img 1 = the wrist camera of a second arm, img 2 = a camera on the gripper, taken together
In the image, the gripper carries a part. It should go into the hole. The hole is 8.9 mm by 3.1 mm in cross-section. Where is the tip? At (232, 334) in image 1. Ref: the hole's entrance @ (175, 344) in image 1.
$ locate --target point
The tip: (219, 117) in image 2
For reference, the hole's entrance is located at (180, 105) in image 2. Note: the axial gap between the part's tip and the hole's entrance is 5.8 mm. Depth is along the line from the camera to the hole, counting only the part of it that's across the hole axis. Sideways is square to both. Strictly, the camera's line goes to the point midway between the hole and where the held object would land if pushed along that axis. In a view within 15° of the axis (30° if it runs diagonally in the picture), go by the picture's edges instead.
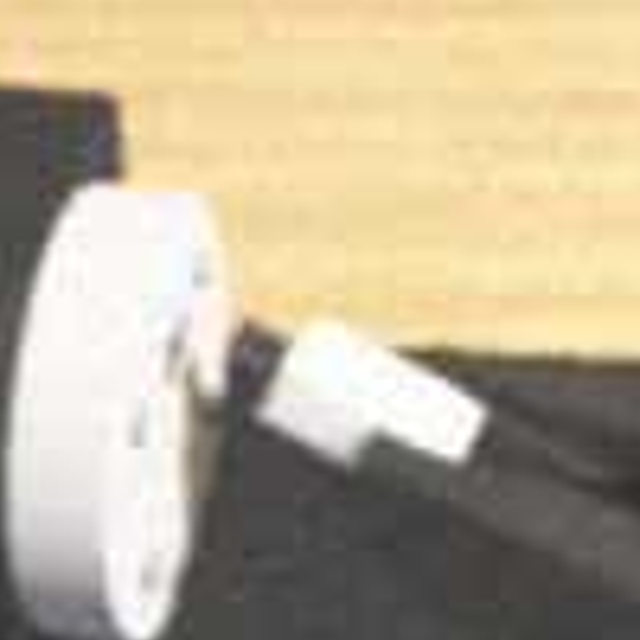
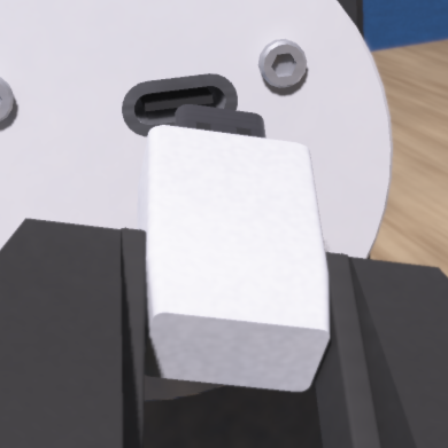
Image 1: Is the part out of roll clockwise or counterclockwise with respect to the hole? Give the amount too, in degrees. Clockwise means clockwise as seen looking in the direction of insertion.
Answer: clockwise, 14°

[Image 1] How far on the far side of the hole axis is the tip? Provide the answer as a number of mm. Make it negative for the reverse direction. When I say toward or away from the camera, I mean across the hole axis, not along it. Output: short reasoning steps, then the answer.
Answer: Image 1: tip at (232, 334), hole at (175, 344)
Image 2: tip at (219, 117), hole at (180, 105)
Let g be the gap along the axis, d the offset away from image 1's camera, and s the offset downward in image 1
s ≈ -1.7 mm
In image 1 it looks 6.2 mm out along the axis: 0.97 g + 0.23 d = 6.2
In image 2 it looks 2.7 mm out along the axis: 0.26 g + 0.85 d + 0.46 s = 2.7
Solving: g = 5.8 mm, d = 2.3 mm
So: 2.3

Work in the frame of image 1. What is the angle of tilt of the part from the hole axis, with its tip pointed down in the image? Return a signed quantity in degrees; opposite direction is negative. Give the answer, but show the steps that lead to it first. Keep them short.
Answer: Tip at (232, 334)
20 mm back along its center line: (389, 421)
If it were straight, that would be at (408, 352)
The difference has a component of 69.9 px down in the image
At about 9.08 px/mm, that's 69.9 / 9.08 = 7.7 mm
Its rear end leans asin(7.7 / 20) = 23° that way, so its tip points up in the image
So: -23

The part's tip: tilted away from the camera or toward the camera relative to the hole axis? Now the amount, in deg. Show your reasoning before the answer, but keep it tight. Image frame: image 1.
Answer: If it were straight, the part would be seen about 78° from end-on
It's seen about 86° from end-on
Its rear end leans 86 - 78 = 8° away from the camera, so its tip points toward the camera
So: toward, 8°

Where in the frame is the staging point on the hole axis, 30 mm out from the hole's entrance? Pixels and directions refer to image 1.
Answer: (442, 372)

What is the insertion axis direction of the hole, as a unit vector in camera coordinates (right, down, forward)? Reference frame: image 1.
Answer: [-0.99, -0.09, 0.15]

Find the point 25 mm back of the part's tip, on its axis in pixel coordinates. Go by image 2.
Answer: (231, 318)

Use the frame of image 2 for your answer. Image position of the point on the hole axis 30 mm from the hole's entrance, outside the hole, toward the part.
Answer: (233, 202)

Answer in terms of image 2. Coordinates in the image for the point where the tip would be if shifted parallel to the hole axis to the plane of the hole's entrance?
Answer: (210, 103)

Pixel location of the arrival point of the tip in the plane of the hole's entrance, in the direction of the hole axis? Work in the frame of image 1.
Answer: (182, 329)
